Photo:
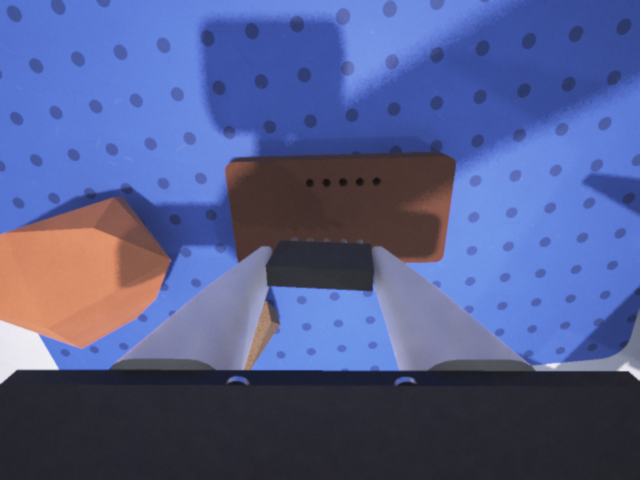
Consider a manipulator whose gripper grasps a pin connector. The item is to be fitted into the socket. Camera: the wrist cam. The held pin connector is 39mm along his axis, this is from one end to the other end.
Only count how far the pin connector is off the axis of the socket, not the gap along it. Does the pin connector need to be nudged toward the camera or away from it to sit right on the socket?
Toward it

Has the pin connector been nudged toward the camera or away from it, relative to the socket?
Away from it

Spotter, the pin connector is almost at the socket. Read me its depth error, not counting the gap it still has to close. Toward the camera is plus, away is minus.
-25.9 mm

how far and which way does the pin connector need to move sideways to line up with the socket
11.2 mm right

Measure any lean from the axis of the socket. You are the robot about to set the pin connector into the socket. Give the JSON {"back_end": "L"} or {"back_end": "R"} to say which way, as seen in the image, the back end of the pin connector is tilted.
{"back_end": "L"}

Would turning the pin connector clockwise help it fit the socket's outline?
No.

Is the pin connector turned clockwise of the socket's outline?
Yes.

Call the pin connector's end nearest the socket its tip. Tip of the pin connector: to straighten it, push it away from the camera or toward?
Toward

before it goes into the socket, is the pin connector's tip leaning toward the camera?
no

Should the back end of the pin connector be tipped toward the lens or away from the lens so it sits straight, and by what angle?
Away from the lens, 3°
